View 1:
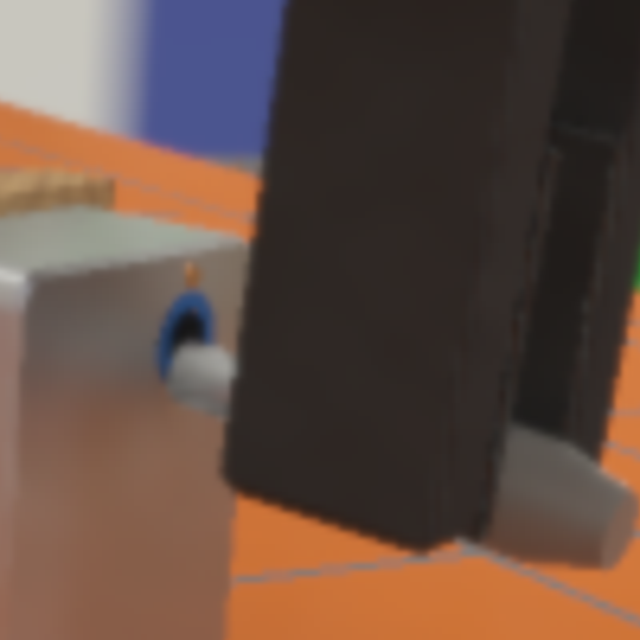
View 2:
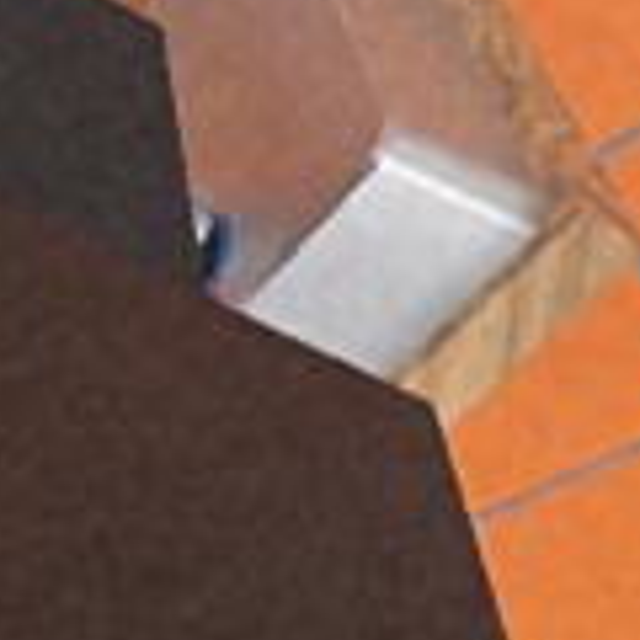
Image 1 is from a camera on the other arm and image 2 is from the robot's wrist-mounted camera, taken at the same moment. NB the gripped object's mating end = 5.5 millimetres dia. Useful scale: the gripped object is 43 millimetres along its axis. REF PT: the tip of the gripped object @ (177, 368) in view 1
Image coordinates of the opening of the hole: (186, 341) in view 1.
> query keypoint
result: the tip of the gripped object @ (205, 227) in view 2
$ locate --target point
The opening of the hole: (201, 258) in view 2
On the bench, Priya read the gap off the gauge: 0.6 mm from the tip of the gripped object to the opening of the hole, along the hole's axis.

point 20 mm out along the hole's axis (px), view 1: (382, 384)
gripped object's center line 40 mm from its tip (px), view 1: (583, 518)
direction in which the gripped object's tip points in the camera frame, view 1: [-0.85, -0.37, 0.37]
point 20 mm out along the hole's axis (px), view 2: (18, 179)
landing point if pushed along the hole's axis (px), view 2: (210, 229)
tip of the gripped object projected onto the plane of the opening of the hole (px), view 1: (171, 367)

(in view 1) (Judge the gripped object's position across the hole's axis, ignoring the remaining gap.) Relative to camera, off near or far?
Near

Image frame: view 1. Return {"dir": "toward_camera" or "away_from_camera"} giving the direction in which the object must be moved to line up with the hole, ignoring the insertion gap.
{"dir": "away_from_camera"}

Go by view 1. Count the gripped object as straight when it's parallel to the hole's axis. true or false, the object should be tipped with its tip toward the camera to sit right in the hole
false

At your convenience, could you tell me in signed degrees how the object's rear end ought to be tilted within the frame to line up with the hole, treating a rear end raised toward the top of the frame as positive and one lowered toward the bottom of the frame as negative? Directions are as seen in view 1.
+7°

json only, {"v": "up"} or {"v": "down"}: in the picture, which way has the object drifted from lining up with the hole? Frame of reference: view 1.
{"v": "down"}

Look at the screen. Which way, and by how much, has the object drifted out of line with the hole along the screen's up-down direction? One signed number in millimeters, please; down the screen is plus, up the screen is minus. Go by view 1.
+2.4 mm
